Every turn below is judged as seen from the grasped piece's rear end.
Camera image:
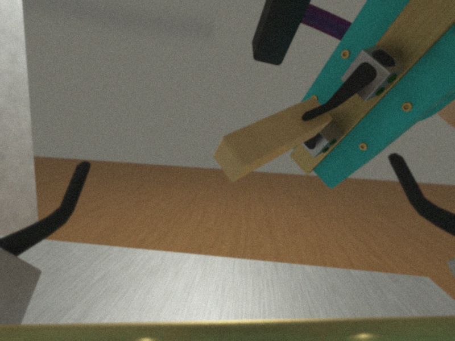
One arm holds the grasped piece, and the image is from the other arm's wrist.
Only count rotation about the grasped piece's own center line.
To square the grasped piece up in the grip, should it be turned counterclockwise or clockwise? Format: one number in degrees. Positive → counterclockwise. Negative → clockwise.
-5.8
